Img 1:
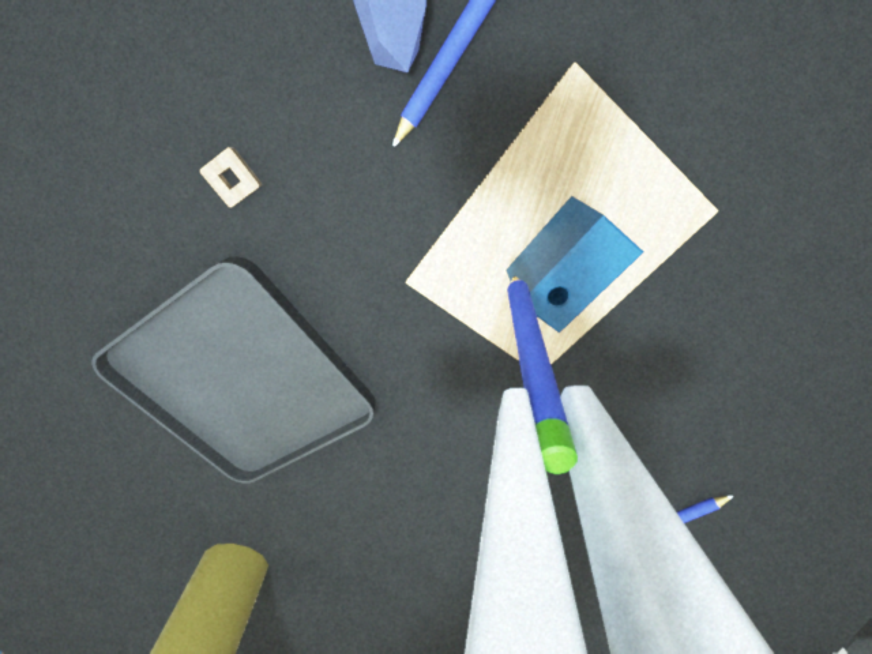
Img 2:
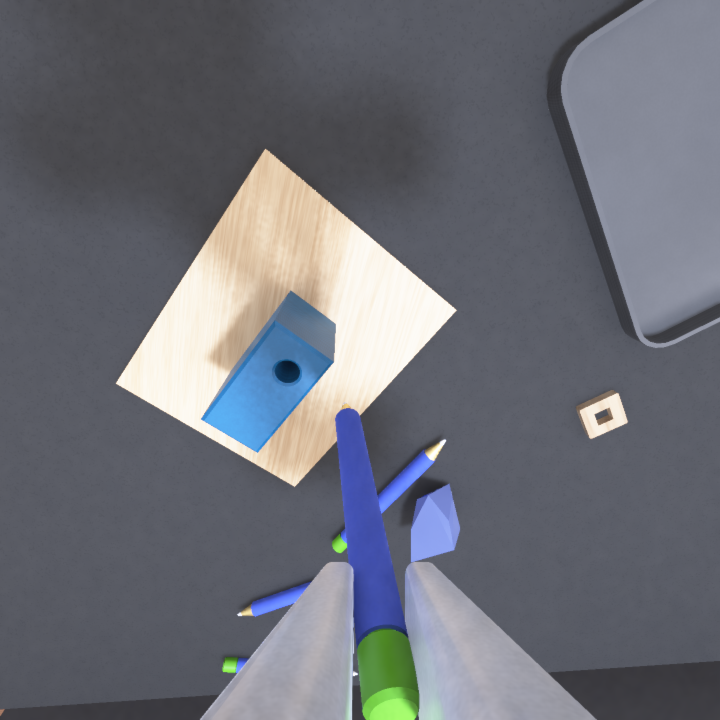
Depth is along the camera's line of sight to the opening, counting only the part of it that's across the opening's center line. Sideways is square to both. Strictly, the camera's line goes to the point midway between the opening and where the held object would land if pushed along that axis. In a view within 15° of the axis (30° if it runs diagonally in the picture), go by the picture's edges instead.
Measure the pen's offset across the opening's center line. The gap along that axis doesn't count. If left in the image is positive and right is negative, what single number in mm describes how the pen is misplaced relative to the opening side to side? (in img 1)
+13.8 mm
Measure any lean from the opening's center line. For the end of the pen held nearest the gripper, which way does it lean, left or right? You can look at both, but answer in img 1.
left
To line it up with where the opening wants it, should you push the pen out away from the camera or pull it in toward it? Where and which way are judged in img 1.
Push out
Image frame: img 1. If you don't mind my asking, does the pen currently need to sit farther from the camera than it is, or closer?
farther
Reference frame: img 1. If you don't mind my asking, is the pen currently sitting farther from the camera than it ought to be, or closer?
closer
